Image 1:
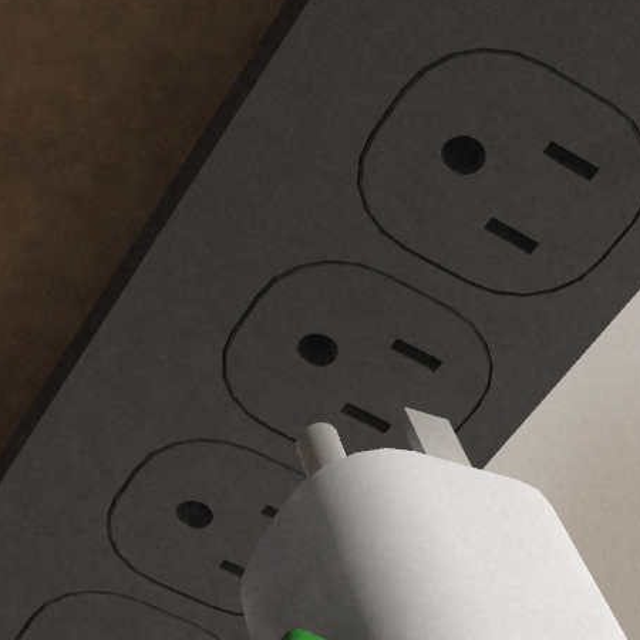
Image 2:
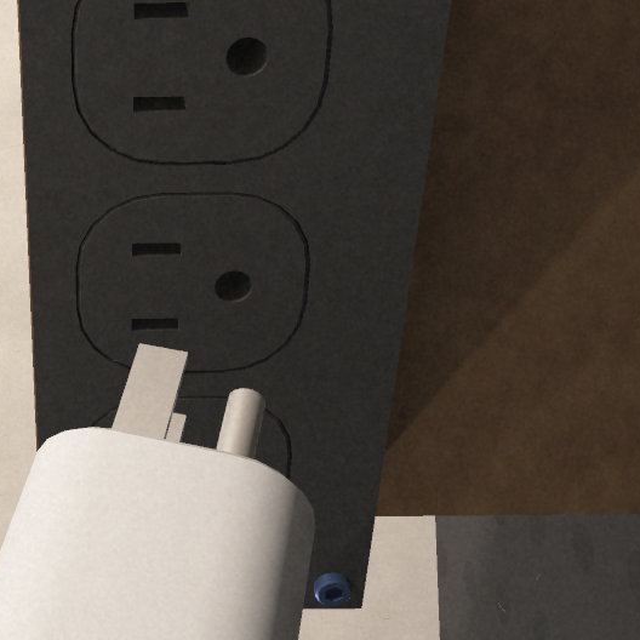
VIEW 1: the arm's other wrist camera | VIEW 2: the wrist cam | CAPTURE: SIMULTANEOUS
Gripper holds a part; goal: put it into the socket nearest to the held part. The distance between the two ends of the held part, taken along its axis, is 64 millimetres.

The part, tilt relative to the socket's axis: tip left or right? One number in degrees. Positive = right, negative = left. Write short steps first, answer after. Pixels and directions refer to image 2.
Tip at (202, 389)
30 mm back along its center line: (149, 594)
If it were straight, that would be at (229, 564)
The difference has a component of 85.5 px left
At about 9.17 px/mm, that's 85.5 / 9.17 = 9.3 mm
Its back end leans asin(9.3 / 30) = 18° that way, so its tip points right
=> 18
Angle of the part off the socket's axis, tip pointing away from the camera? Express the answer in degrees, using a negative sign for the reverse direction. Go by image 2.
-10
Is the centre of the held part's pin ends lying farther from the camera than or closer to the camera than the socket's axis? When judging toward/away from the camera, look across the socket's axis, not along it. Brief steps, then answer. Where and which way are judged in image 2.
Image 2: tip at (202, 389), socket at (192, 287)
Image 1: tip at (359, 448), socket at (356, 370)
Let g be the gap along the axis, d the offset away from image 2's camera, and s the offset to the right in image 2
s ≈ -0.7 mm
In image 2 it looks 13.2 mm out along the axis: 0.55 g + 0.83 d = 13.2
In image 1 it looks 8.8 mm out along the axis: 0.64 g - 0.74 d - 0.19 s = 8.8
Solving: g = 18.1 mm, d = 3.9 mm
=> Farther
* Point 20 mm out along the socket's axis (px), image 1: (339, 481)
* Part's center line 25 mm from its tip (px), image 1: (422, 605)
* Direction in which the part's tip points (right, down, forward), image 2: [0.28, -0.65, 0.71]
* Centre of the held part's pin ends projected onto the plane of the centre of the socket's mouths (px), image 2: (190, 310)
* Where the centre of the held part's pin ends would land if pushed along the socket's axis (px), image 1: (373, 350)
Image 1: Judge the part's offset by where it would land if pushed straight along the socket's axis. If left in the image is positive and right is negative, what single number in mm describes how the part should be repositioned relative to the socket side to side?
+1.7 mm
